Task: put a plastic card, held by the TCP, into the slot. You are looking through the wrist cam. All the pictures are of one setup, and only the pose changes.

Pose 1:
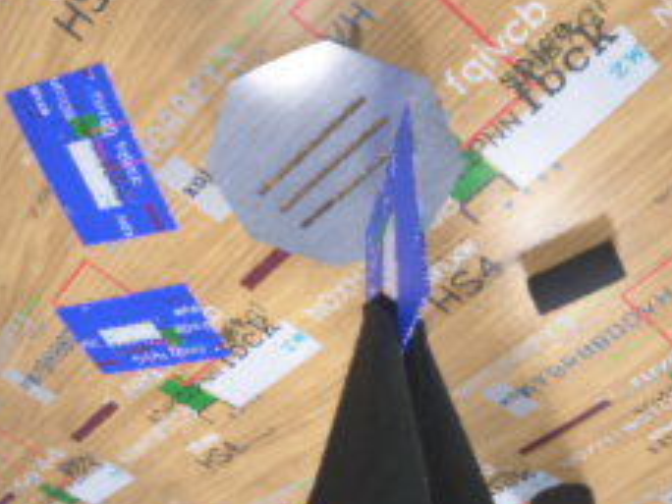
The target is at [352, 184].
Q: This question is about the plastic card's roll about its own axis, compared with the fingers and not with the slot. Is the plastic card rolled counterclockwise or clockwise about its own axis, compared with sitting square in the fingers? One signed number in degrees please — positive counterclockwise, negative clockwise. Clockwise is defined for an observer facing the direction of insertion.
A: 30

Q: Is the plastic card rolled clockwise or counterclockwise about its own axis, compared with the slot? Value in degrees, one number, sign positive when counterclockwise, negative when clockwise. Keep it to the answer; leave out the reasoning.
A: 30

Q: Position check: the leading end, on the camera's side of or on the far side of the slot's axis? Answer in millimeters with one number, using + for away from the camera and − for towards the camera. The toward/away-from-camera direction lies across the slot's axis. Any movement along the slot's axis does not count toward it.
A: -12.9

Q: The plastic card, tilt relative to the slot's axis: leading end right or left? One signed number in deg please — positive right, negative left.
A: -1

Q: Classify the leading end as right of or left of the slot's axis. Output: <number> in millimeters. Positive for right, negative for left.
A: 11.5

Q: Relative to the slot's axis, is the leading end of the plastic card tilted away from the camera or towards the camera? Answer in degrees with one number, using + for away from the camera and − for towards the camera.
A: -1

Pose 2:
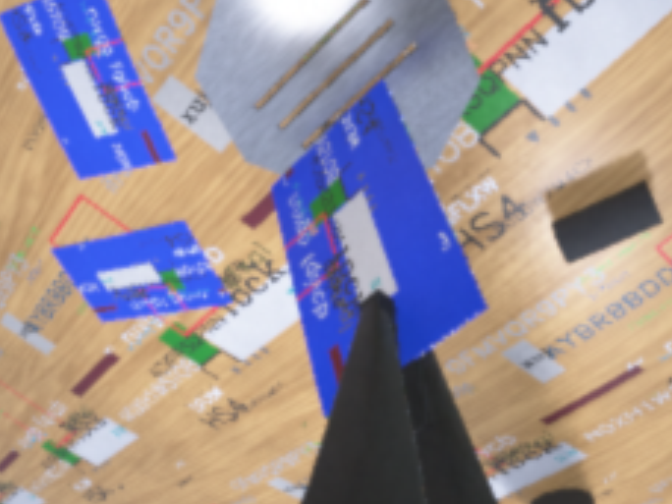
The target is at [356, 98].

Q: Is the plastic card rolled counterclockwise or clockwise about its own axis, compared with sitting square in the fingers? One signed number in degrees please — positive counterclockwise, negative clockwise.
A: 1

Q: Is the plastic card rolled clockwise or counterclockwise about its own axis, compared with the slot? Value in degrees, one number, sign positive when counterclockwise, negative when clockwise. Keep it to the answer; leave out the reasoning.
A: -1

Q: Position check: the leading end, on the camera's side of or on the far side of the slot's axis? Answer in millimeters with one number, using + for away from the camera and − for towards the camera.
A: 10.0

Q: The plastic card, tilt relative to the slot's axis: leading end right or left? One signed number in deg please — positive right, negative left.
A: -22

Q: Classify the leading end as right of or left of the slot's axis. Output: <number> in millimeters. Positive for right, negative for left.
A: -7.0

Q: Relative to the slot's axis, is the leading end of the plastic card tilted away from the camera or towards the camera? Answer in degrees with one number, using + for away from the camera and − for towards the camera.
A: -6

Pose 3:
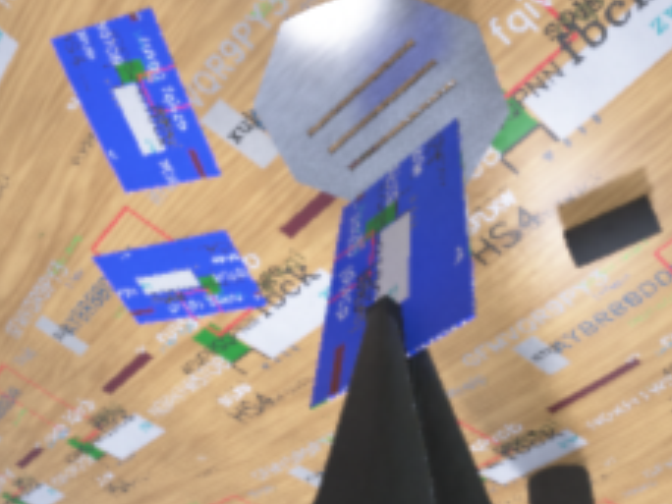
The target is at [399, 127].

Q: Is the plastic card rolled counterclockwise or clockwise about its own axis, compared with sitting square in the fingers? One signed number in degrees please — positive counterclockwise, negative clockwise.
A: 0

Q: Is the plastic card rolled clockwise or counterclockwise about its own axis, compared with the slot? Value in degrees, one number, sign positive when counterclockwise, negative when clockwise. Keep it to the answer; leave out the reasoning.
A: 0

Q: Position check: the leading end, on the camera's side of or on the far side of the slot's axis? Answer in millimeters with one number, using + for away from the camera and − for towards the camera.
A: 0.0

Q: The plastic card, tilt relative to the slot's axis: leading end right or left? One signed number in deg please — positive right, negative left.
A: 0

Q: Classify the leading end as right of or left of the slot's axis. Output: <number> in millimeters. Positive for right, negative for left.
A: 0.0

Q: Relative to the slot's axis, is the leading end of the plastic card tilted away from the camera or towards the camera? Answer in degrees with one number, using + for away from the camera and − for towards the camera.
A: 0

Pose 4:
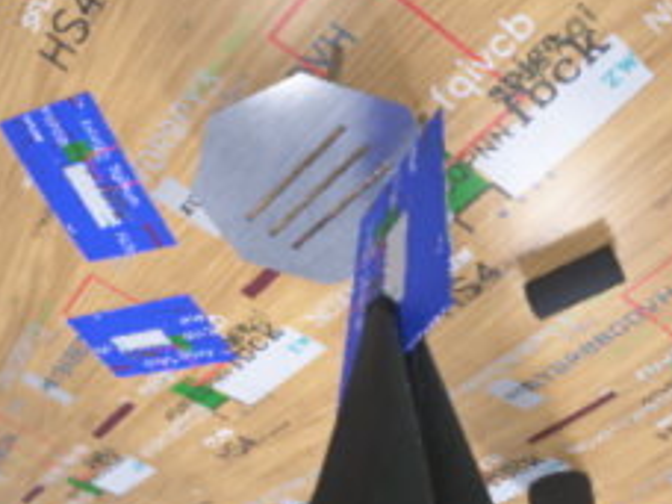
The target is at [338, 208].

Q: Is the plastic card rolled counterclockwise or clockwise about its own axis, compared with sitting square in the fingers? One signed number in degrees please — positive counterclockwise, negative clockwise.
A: 16

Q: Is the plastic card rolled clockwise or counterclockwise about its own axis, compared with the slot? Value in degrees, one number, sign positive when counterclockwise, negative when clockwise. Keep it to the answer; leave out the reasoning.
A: 13

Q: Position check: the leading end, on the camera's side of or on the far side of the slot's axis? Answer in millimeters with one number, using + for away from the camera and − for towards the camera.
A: -23.0

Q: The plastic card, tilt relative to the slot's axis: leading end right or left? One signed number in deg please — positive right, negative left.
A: 2

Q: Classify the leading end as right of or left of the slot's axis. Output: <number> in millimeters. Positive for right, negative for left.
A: 20.1

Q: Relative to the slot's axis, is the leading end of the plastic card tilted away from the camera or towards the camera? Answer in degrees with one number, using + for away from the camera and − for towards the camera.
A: 1

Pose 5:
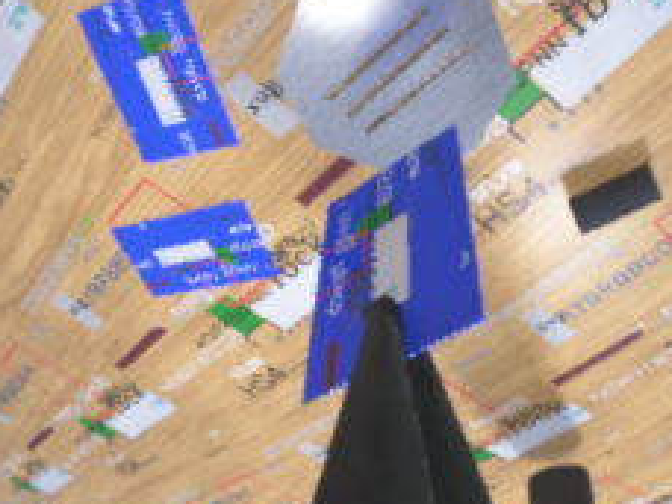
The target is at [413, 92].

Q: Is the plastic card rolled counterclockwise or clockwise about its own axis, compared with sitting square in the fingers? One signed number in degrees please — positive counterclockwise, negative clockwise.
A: -7

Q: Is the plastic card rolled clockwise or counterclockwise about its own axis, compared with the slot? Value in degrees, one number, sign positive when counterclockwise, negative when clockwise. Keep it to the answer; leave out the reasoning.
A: -7

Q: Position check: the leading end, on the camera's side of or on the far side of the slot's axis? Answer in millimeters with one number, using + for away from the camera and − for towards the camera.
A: 5.6

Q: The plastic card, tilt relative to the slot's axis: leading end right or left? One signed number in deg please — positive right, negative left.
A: -2

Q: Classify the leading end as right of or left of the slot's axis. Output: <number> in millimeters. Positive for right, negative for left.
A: -7.4

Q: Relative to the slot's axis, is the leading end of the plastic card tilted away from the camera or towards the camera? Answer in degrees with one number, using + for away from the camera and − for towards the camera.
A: 1

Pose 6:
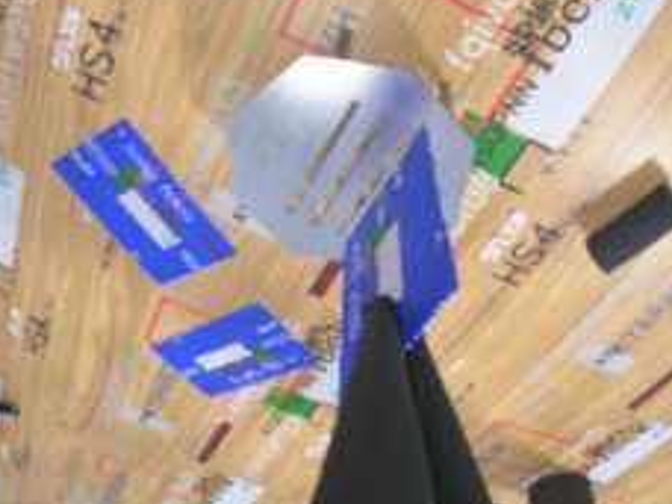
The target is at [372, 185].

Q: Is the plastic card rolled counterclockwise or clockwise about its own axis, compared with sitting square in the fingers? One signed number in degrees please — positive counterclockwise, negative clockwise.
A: 15

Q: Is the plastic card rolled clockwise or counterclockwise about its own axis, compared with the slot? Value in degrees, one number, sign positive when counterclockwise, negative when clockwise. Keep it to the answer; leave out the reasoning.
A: -1

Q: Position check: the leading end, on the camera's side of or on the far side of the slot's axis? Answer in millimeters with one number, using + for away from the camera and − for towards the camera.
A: -9.0

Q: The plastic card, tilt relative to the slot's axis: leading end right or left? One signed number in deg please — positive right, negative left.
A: -4

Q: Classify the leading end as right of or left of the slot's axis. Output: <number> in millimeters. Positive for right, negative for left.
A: 4.1

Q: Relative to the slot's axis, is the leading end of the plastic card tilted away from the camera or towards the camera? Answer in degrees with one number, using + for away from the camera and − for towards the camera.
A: 7

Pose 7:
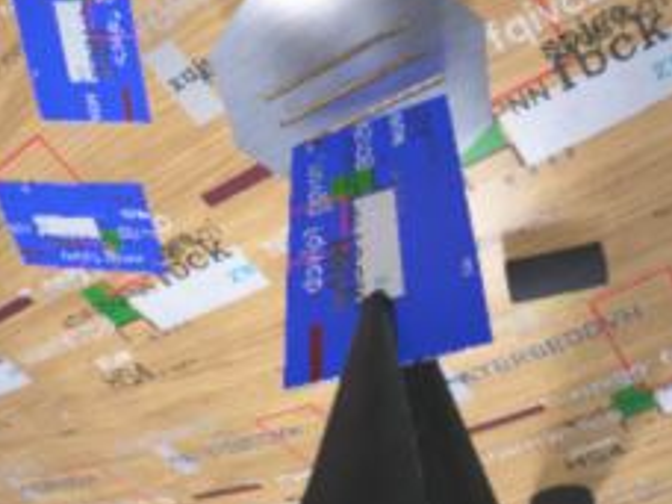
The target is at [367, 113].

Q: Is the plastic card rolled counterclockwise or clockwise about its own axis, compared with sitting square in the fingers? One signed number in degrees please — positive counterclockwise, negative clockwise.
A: -23

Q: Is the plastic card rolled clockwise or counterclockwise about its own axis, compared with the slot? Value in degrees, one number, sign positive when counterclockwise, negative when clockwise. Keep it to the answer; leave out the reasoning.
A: -8

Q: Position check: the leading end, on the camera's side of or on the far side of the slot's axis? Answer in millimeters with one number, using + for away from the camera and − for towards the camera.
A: 0.2

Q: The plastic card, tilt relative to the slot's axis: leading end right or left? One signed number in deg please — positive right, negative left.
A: -8

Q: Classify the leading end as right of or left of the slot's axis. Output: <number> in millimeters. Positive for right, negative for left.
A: 0.2

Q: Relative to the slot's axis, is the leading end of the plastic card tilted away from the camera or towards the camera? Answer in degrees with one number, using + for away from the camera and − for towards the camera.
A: -12

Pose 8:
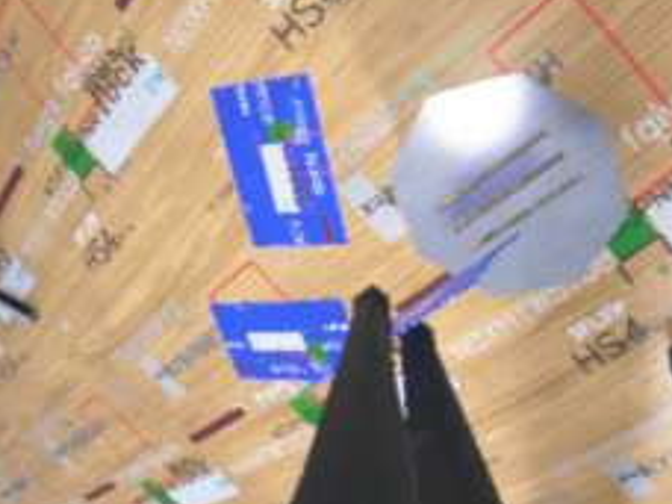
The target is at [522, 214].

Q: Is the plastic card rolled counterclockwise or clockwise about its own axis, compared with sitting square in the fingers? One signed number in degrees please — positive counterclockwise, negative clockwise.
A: -5

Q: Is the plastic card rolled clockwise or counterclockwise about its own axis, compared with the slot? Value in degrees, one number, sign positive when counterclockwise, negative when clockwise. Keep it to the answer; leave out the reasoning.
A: 1

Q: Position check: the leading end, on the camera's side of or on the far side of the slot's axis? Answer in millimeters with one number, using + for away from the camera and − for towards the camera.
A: 14.8

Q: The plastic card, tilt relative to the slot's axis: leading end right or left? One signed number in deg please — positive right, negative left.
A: 6

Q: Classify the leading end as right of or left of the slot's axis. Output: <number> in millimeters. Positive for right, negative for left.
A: -15.2

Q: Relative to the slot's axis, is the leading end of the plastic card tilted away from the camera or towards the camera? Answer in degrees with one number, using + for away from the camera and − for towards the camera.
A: 18
